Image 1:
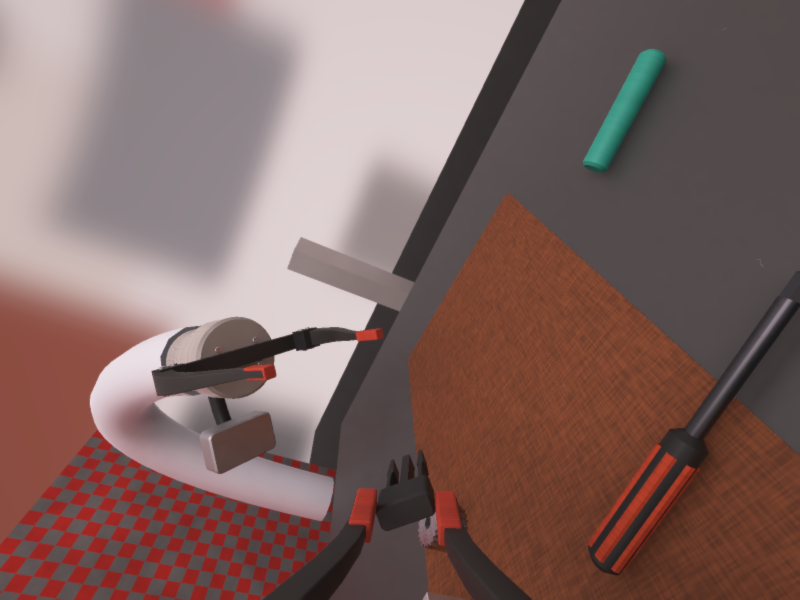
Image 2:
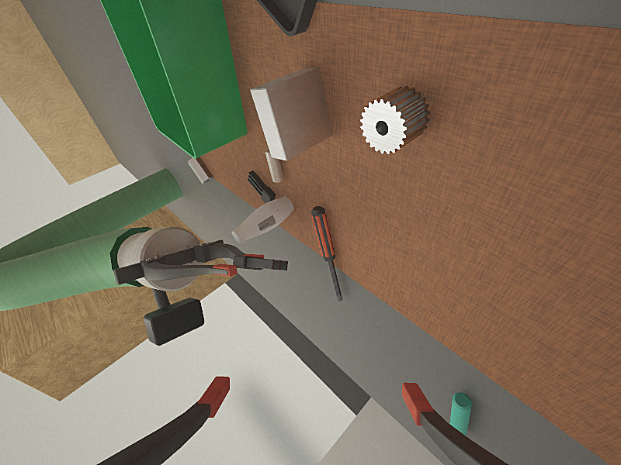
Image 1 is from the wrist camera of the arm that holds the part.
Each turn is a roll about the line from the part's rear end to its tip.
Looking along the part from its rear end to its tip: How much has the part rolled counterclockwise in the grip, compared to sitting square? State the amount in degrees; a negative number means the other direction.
22
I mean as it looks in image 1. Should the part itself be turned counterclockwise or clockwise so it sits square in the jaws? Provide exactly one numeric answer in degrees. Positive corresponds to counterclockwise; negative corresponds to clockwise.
-22
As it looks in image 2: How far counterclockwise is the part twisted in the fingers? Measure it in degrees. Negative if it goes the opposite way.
-22
